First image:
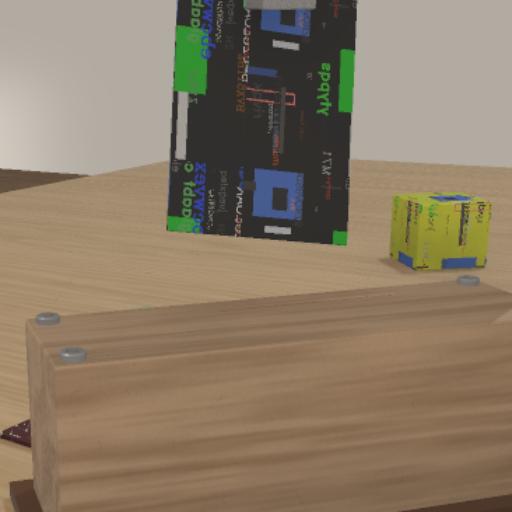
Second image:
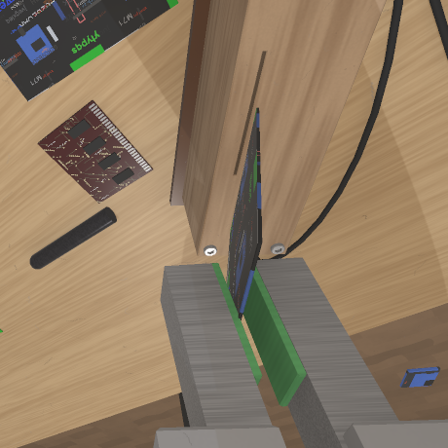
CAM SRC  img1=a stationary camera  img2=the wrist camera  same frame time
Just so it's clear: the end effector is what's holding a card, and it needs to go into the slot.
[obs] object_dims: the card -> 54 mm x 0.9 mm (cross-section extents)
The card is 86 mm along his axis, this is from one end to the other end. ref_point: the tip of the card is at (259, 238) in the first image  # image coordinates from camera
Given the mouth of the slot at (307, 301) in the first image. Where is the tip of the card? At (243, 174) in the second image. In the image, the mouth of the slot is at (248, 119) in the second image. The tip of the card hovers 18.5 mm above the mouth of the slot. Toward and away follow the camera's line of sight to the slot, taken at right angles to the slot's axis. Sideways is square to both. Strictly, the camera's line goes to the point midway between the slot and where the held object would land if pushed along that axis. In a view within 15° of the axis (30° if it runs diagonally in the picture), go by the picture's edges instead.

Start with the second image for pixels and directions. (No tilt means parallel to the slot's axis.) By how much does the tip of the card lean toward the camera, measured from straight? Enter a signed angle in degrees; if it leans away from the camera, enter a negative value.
-16°
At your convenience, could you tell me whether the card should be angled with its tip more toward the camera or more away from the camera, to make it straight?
Toward
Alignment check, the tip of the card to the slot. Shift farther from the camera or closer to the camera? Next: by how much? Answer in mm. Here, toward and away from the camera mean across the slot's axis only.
9.7 mm closer
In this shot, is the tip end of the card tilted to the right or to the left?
It's tilted to the right.
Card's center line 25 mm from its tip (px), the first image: (262, 149)
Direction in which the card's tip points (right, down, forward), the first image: [-0.05, 1.00, -0.02]
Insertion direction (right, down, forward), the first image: [0.02, 0.96, 0.29]
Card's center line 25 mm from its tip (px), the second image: (242, 206)
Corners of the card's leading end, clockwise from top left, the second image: (255, 111), (258, 111), (233, 228), (230, 228)
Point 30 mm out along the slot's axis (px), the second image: (271, 161)
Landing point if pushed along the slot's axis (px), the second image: (231, 149)
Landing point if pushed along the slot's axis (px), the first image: (257, 302)
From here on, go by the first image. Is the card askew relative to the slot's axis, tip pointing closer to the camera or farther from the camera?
Closer
